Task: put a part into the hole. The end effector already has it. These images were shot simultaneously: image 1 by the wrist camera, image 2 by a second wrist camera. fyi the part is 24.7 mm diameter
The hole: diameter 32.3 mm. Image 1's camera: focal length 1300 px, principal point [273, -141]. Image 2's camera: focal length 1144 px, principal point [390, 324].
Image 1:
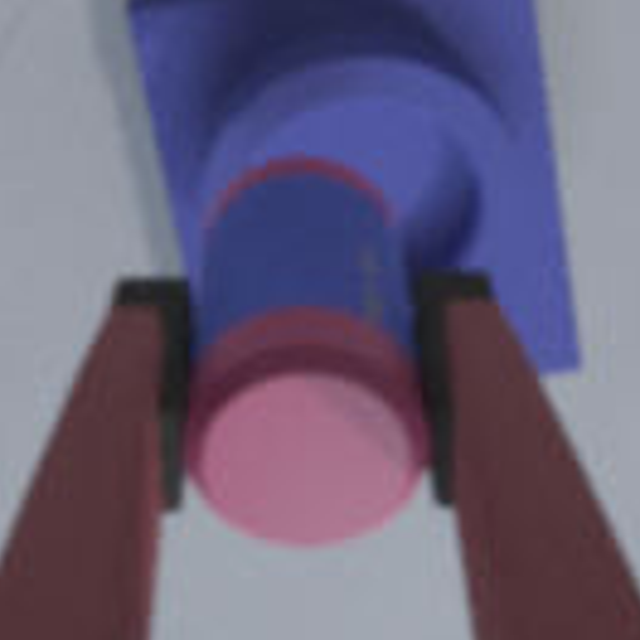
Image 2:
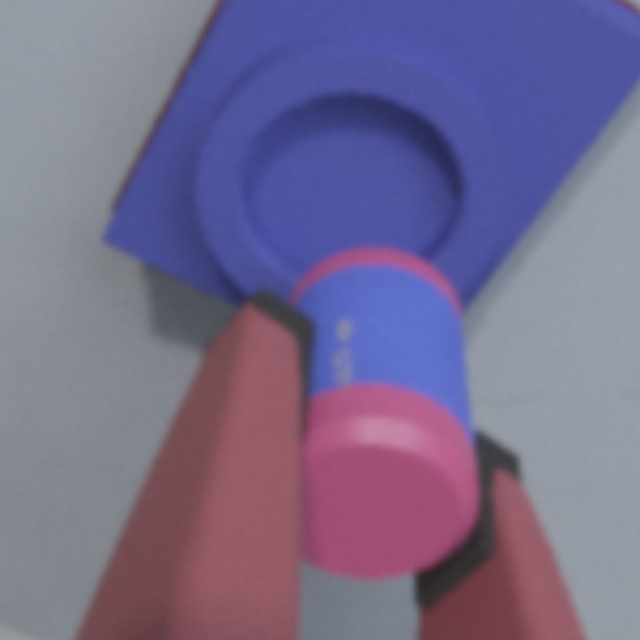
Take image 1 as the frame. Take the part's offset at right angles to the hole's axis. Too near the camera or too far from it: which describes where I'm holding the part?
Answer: Too near the camera.
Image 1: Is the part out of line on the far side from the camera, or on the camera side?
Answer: On the camera side, 6.2 mm.
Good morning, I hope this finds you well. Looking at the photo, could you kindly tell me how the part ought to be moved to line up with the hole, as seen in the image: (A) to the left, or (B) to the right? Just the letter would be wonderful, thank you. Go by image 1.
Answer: B
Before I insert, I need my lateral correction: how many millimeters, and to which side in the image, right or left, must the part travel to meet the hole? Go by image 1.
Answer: 8.8 mm, right
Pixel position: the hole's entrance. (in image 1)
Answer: [364, 206]
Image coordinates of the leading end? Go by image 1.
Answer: [300, 233]
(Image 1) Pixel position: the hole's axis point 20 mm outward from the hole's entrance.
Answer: [373, 292]
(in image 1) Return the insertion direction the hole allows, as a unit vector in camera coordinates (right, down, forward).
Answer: [0.00, -0.28, 0.96]
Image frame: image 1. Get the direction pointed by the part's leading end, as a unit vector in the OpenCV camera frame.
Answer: [0.00, -0.28, 0.96]
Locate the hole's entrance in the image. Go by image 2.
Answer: [351, 201]
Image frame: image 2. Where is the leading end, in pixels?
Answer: [373, 317]
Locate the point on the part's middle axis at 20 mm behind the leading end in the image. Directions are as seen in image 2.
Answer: [372, 403]
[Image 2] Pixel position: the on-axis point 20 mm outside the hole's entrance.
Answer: [347, 271]
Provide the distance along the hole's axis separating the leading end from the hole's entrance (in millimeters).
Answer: 15.5
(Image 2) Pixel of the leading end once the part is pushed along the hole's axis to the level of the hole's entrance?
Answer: [375, 261]
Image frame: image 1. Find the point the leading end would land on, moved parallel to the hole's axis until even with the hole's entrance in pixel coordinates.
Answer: [298, 171]
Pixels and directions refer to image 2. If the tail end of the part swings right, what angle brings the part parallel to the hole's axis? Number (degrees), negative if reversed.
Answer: 0
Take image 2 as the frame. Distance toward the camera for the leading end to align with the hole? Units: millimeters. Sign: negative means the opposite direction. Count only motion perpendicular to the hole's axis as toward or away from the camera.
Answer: 10.1
